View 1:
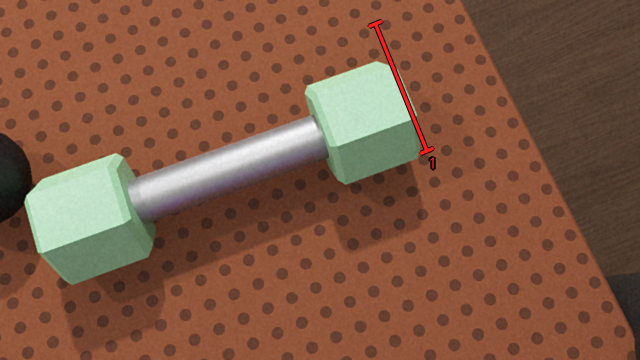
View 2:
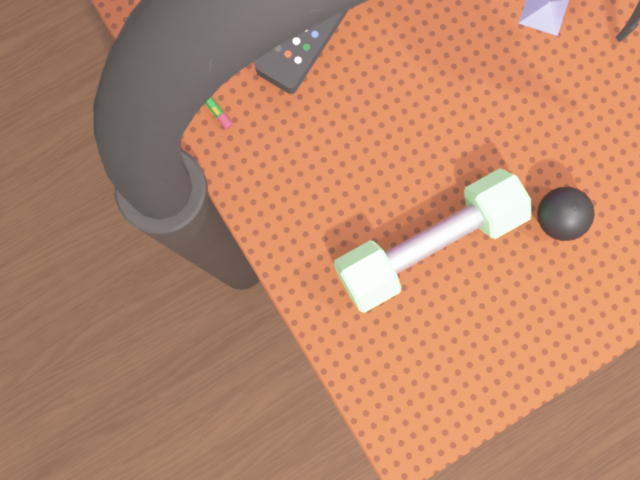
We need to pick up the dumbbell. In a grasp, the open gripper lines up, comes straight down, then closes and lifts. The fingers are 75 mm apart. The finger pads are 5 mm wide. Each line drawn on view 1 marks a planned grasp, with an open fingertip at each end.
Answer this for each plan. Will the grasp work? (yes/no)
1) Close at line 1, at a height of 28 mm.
no
